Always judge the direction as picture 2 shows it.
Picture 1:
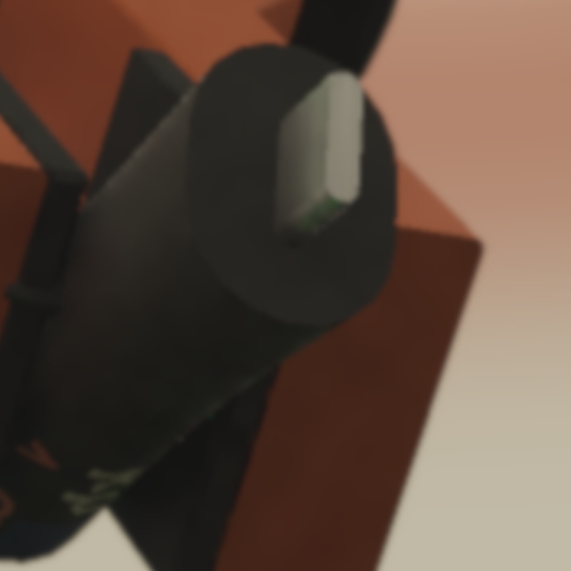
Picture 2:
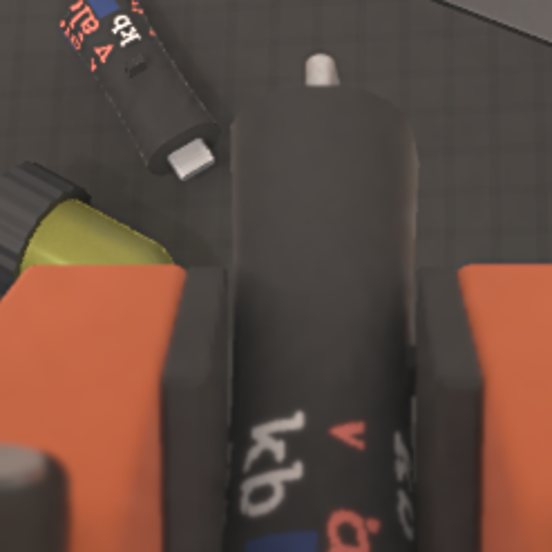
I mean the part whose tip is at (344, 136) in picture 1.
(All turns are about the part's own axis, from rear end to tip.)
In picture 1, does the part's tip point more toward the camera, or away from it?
toward

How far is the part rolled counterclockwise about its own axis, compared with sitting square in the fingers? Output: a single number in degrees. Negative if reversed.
8
